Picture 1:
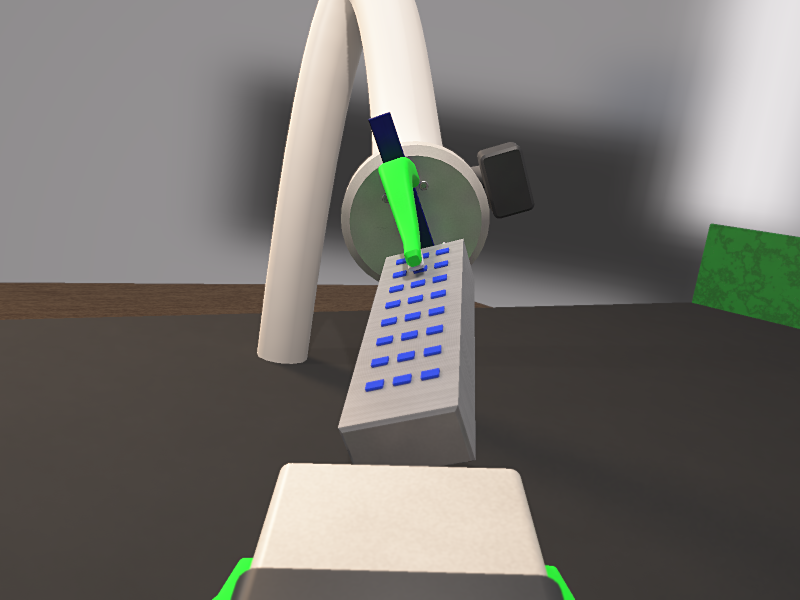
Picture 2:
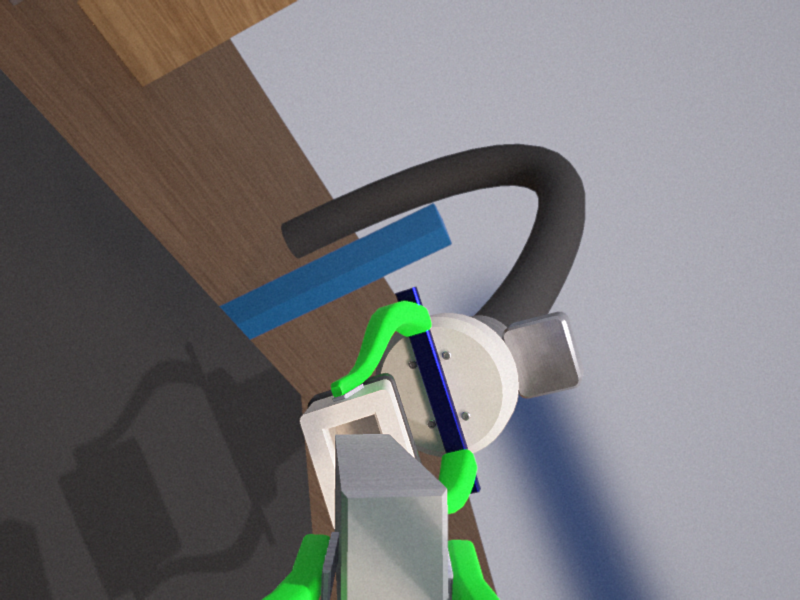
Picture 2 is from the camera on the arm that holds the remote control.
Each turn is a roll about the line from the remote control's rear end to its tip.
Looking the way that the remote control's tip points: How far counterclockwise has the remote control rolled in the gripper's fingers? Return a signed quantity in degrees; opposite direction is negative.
3
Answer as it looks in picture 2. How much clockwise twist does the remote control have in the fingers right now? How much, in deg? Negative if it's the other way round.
-3
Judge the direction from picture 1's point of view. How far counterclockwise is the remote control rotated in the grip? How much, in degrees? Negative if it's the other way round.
-3
